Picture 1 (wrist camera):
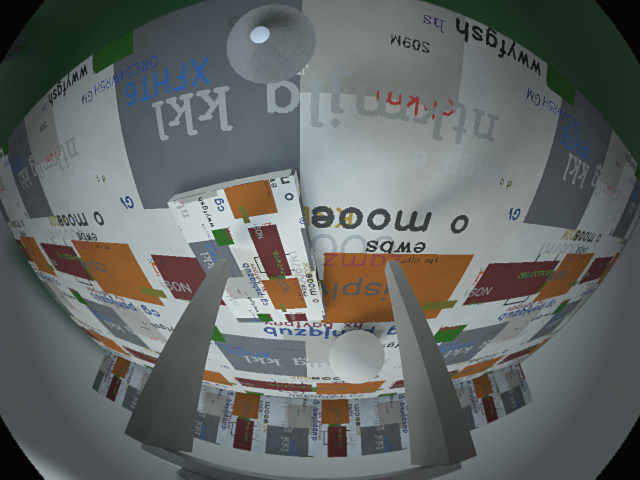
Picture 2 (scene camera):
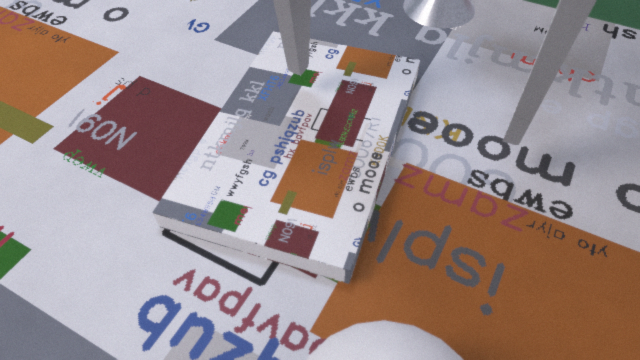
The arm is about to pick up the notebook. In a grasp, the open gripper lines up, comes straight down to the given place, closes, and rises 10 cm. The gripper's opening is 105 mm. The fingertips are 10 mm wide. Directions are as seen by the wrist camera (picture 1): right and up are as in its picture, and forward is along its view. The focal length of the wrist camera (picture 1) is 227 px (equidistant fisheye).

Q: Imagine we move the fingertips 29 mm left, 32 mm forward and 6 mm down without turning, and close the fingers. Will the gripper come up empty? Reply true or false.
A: true

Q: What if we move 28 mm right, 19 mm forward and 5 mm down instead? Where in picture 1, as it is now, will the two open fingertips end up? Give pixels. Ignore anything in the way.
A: (274, 268) and (413, 267)

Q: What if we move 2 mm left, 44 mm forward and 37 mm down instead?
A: (247, 300) and (367, 302)

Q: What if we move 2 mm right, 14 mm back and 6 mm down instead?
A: (223, 276) and (394, 278)

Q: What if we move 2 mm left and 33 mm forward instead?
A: (242, 259) and (372, 260)

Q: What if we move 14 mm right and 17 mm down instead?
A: (249, 289) and (404, 289)

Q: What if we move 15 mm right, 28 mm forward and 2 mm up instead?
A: (259, 257) and (393, 258)

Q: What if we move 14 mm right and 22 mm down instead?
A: (249, 296) and (403, 297)
